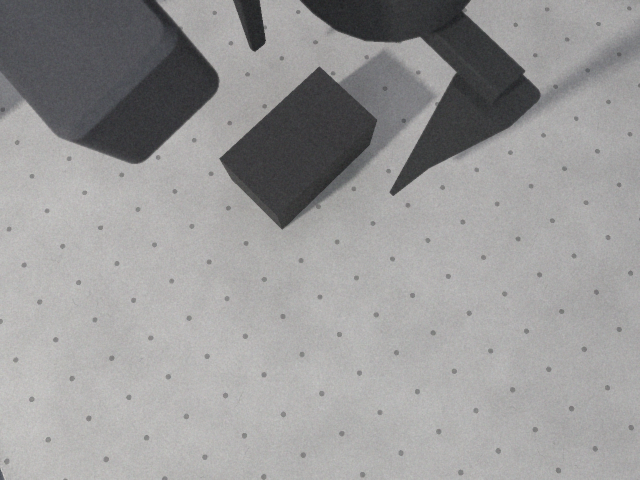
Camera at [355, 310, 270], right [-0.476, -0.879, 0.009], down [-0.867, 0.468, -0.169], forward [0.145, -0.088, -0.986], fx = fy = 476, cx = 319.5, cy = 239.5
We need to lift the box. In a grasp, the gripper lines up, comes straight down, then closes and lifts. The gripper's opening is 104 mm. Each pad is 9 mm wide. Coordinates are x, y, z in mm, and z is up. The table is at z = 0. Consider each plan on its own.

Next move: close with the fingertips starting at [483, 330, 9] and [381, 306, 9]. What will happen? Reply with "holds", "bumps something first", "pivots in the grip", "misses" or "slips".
misses

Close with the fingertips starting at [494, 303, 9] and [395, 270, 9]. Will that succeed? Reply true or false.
true

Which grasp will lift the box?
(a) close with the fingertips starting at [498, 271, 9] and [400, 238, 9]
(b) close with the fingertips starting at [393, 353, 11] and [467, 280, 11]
(a)

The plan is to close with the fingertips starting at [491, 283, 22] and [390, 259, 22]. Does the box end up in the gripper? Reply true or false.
true

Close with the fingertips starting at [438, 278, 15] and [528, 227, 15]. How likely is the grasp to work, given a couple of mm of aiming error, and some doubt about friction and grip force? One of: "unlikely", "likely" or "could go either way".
unlikely

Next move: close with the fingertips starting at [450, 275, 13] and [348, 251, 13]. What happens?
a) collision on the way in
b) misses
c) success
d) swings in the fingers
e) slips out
a

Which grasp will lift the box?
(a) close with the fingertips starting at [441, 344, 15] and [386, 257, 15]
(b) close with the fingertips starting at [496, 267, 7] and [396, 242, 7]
(b)

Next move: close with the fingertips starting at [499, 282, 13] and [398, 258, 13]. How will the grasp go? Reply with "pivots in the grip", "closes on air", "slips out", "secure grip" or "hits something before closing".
secure grip

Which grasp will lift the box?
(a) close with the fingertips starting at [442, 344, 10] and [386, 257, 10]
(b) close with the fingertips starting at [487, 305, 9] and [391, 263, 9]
(b)
